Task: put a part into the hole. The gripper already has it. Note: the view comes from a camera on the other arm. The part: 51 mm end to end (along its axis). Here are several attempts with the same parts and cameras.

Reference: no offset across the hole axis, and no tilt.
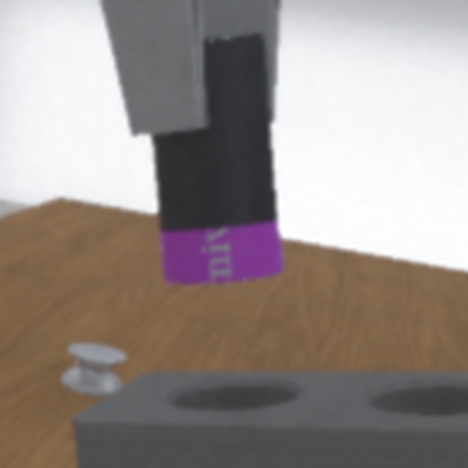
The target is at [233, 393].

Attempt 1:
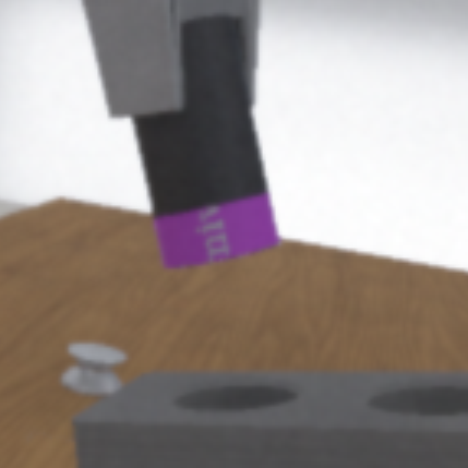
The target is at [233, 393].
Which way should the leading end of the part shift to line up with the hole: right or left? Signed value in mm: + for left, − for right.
0.2
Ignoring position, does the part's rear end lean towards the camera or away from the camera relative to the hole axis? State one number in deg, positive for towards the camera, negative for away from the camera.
-0.6
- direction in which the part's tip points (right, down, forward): [0.23, 0.97, 0.07]

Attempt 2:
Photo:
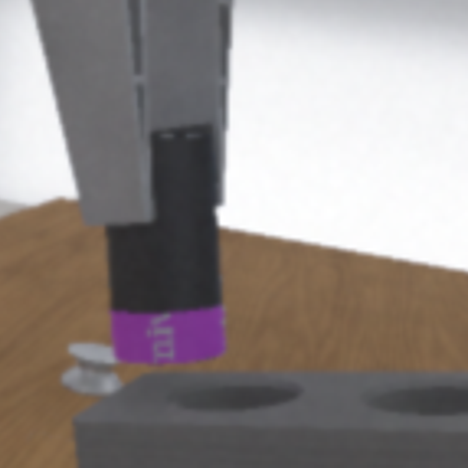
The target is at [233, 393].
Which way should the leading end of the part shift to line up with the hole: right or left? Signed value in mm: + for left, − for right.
-13.6
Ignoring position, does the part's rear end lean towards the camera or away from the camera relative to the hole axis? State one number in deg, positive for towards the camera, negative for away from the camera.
-0.8
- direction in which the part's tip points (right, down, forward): [0.07, 0.99, 0.10]

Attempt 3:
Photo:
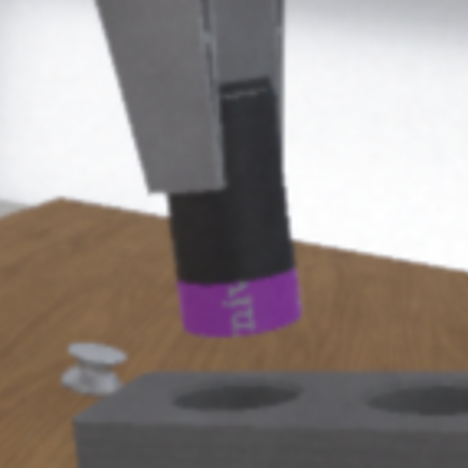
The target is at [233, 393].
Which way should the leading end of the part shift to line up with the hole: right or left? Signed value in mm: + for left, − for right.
3.2
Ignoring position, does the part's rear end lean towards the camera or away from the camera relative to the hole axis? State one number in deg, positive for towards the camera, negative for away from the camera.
4.6
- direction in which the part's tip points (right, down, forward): [0.16, 0.97, 0.18]

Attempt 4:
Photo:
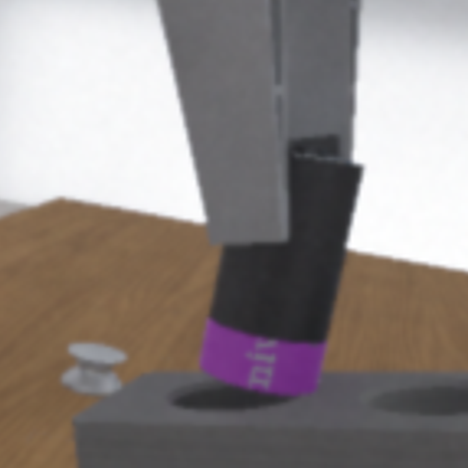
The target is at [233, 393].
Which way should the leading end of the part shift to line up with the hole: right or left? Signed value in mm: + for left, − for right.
5.4
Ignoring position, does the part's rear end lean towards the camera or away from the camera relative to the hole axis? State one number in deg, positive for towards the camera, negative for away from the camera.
2.1
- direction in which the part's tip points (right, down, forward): [-0.15, 0.97, 0.20]

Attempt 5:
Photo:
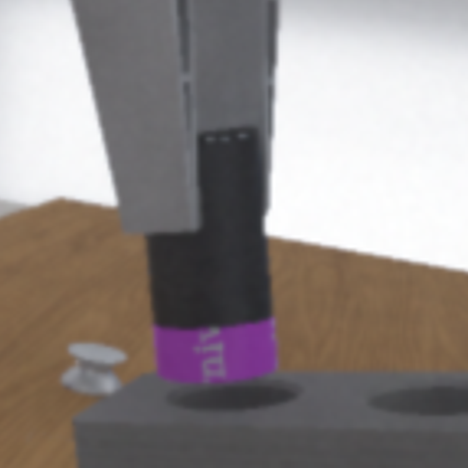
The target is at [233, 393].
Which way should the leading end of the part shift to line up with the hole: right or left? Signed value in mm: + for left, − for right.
-3.1
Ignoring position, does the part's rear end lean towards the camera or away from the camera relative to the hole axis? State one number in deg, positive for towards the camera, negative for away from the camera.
-0.4
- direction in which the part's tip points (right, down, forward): [0.11, 0.99, 0.10]

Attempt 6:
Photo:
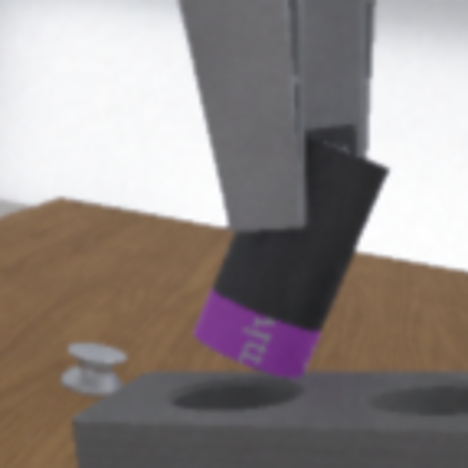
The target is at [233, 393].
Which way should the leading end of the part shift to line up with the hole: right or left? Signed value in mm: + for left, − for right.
3.7
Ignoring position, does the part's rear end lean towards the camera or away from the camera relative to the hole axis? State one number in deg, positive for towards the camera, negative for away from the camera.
0.6
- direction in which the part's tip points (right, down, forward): [-0.33, 0.92, 0.20]

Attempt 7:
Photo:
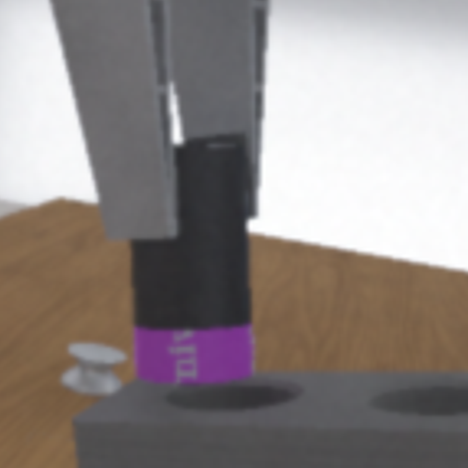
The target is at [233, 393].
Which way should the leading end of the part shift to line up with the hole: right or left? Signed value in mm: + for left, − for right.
-8.2
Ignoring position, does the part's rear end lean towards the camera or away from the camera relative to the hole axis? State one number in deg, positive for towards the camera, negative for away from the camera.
-2.9
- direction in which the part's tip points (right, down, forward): [0.05, 1.00, 0.07]
